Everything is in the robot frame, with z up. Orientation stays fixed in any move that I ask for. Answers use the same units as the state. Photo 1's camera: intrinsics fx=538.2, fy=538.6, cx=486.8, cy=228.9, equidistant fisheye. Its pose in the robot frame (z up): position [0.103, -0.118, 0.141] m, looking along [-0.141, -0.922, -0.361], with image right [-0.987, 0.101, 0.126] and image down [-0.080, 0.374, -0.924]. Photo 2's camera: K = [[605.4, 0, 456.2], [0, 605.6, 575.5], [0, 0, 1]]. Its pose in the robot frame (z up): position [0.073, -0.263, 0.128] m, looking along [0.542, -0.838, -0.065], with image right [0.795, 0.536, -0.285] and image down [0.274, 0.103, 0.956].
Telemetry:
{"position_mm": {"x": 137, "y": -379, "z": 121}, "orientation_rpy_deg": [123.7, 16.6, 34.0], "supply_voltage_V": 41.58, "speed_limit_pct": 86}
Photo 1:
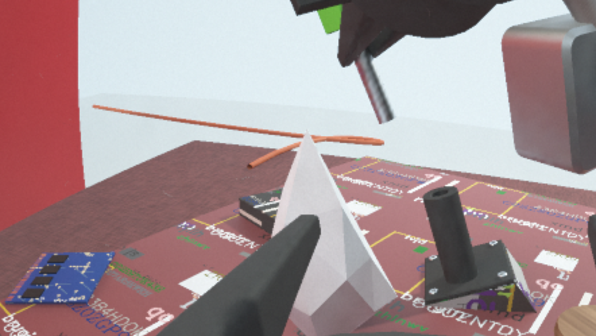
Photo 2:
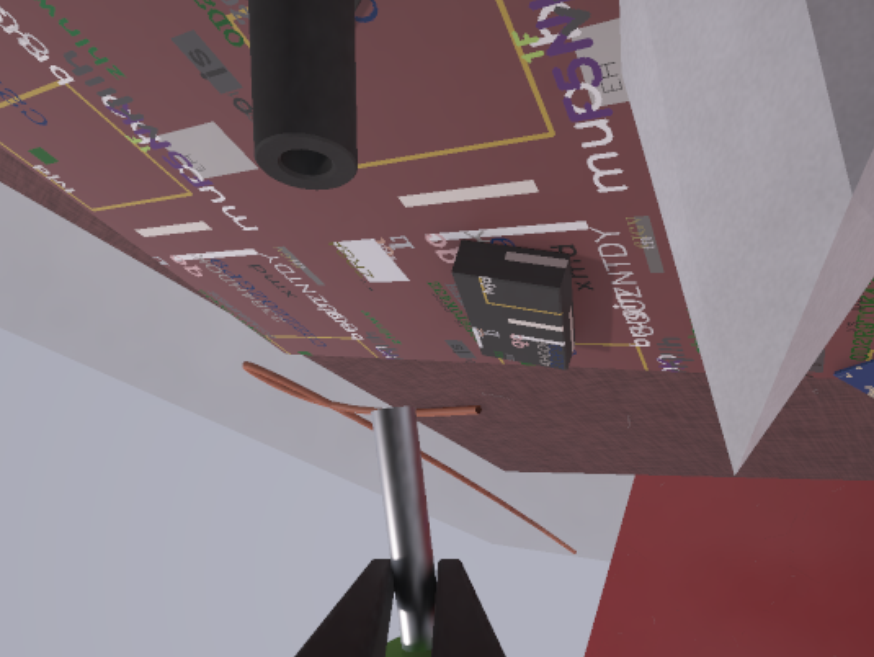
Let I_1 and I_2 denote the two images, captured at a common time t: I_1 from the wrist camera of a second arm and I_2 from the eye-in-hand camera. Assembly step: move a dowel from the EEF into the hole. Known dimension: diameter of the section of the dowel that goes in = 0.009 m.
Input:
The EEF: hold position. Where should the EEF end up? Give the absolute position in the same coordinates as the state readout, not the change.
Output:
{"x": 137, "y": -379, "z": 121}
